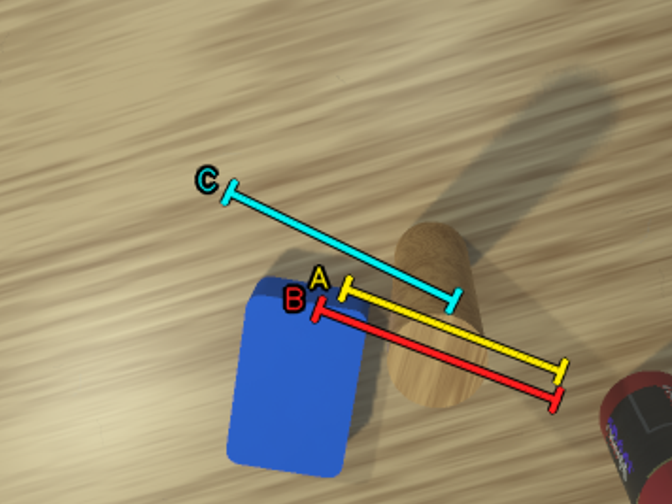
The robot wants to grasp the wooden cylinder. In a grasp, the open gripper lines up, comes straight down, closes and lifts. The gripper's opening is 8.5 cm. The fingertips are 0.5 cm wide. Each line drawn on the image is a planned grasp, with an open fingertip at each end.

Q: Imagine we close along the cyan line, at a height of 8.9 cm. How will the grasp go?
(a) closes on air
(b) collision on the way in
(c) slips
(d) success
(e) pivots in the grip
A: b
